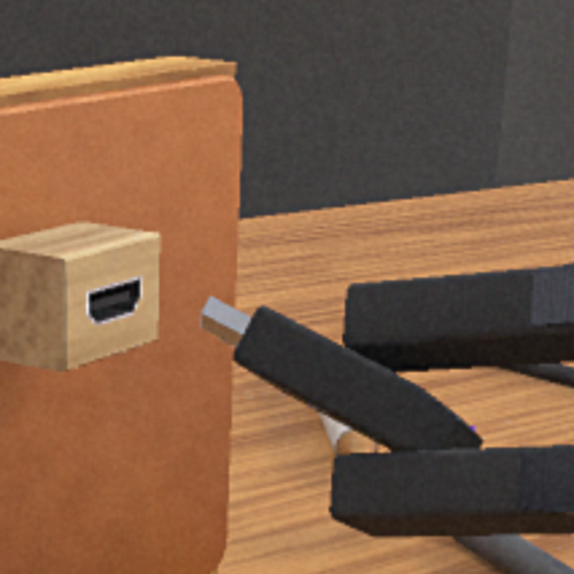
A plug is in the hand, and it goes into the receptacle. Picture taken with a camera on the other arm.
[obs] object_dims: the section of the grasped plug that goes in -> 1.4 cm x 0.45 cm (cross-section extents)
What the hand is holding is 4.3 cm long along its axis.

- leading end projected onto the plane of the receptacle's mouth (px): (93, 299)
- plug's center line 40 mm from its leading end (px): (445, 441)
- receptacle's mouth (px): (114, 301)
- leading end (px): (220, 321)
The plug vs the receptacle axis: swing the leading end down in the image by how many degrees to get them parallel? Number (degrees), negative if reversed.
15.8
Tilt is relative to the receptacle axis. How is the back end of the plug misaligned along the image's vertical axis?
Tilted down
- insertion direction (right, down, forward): [-0.86, -0.25, 0.43]
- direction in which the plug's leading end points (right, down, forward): [-0.80, -0.50, 0.33]
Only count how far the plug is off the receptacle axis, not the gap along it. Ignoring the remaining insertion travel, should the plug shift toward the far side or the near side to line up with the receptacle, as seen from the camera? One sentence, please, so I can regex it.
It should shift toward the far side.
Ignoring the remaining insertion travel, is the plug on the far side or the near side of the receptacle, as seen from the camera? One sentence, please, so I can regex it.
It is on the near side.
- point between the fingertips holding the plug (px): (360, 413)
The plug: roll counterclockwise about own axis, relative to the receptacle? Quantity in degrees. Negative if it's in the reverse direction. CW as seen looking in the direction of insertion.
-25.6
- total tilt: 15.8 degrees
